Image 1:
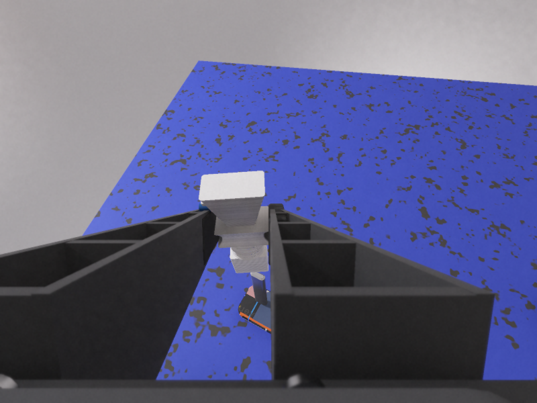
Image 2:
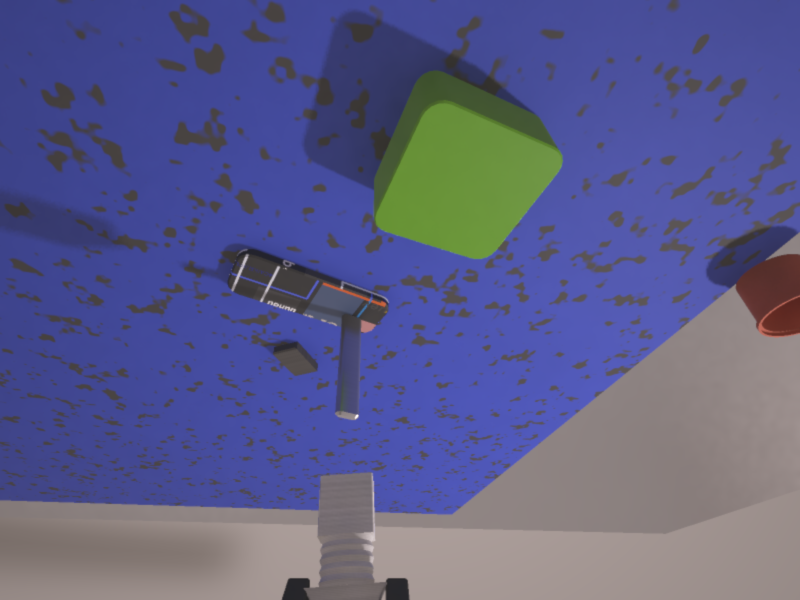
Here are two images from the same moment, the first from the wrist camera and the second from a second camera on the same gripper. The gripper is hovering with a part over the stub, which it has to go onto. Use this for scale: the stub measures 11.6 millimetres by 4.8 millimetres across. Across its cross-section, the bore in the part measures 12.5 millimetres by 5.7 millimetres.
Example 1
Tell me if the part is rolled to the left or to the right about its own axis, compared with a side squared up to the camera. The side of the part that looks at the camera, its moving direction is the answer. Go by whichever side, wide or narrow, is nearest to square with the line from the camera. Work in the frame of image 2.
left

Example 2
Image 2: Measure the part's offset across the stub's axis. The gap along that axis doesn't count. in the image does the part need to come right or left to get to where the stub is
left

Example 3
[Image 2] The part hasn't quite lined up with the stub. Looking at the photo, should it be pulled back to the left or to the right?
It should be pulled back to the left.

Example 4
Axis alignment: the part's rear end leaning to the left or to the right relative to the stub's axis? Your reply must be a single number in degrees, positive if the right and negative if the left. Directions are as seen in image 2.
2

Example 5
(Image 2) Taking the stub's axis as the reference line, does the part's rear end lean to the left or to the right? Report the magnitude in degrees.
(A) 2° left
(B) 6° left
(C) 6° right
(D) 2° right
D

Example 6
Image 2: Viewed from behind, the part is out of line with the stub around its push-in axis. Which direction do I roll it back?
Clockwise

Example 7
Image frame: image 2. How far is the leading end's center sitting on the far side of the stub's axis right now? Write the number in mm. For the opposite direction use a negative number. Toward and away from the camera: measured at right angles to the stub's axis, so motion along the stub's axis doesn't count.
-4

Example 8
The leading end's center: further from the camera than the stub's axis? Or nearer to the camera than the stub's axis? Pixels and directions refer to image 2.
nearer

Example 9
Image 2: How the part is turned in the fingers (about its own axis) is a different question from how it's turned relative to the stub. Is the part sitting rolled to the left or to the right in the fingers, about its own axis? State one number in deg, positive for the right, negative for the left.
-2
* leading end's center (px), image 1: (252, 262)
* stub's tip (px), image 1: (257, 274)
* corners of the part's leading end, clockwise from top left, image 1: (236, 253), (267, 251), (268, 271), (235, 273)
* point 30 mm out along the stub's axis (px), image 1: (255, 255)
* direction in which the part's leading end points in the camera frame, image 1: [0.06, 0.58, 0.81]
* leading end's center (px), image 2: (347, 479)
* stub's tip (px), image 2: (346, 417)
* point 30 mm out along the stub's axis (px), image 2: (343, 485)
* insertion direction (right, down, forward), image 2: [-0.03, -0.75, 0.67]
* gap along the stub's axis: 29 mm
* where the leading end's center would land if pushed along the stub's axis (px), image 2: (350, 413)
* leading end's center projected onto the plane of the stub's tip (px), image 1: (254, 279)

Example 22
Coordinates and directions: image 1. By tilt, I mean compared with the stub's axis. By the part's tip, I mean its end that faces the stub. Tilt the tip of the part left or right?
Left

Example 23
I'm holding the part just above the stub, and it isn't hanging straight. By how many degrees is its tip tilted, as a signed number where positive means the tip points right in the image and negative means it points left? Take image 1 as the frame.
2°
